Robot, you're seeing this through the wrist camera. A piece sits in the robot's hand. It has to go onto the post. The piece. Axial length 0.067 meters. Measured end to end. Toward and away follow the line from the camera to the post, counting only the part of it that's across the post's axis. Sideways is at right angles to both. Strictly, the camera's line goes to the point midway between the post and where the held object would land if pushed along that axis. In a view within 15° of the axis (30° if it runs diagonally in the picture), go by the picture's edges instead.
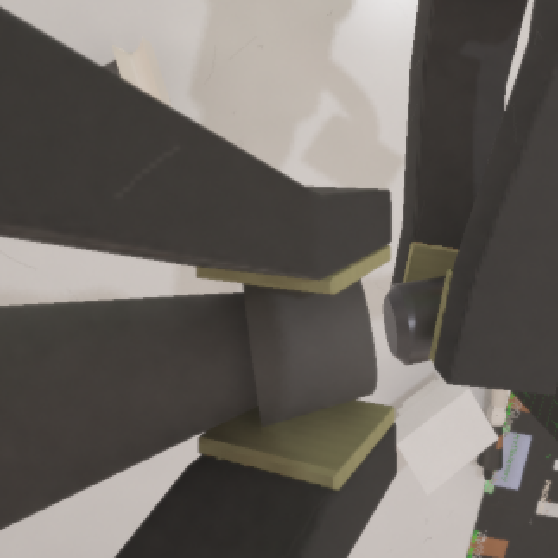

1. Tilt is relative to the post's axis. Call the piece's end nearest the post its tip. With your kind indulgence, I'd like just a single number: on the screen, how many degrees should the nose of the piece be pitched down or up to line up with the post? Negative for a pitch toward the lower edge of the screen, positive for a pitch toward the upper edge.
-4.0°
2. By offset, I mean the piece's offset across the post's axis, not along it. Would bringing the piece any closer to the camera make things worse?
Yes
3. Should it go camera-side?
No.
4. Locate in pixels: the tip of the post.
(389, 325)
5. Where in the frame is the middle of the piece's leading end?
(358, 319)
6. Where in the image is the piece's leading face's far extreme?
(349, 321)
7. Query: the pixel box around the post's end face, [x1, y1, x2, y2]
[382, 296, 397, 356]
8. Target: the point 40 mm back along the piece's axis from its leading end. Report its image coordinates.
(42, 400)
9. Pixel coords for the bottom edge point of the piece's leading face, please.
(373, 393)
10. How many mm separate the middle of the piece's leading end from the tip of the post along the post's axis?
11 mm
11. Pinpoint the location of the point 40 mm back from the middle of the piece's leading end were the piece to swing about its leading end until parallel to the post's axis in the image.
(41, 376)
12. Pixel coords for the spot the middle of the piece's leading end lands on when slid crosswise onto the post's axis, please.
(333, 336)
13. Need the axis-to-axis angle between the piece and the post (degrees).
4.0°
